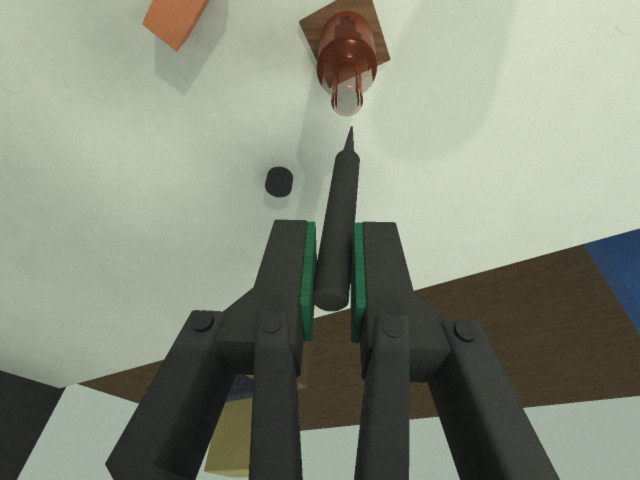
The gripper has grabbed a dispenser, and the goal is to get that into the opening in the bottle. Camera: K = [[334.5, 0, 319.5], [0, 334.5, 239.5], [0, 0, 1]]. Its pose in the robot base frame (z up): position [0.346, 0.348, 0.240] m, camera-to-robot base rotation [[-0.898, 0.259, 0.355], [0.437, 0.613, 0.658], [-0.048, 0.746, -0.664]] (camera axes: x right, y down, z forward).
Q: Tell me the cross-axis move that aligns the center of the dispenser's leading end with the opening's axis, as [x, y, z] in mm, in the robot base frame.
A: [-0.8, -7.6, 0.0]

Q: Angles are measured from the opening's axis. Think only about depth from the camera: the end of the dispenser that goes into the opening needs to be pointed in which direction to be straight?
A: Toward the camera

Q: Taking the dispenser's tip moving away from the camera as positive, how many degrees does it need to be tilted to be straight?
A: -3.8°

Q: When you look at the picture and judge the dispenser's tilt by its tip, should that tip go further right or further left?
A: The tip should go further left.

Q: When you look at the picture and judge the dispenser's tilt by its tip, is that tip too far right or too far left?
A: The tip is too far right.

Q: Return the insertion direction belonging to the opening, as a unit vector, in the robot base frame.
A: [0.00, 0.00, -1.00]

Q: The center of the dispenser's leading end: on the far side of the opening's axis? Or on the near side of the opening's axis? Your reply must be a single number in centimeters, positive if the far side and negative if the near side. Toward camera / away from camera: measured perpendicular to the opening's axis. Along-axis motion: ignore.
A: 0.7

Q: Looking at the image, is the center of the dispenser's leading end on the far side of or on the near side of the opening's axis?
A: Far side

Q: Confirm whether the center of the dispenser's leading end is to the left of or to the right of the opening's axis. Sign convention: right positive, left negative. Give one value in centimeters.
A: 0.2

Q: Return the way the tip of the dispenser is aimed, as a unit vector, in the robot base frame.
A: [-0.04, 0.09, -1.00]

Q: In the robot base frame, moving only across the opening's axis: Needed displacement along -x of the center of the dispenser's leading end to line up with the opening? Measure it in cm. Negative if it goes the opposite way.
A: 0.1
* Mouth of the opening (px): (347, 102)
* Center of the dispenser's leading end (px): (351, 127)
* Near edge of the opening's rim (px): (346, 89)
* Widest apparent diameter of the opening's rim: 25 px
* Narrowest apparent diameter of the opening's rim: 23 px
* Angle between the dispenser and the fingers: 6.3 degrees
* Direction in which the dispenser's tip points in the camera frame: [0.13, -0.70, 0.70]
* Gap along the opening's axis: 1.0 cm
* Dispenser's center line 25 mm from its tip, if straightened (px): (352, 158)
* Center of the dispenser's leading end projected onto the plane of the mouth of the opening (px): (351, 116)
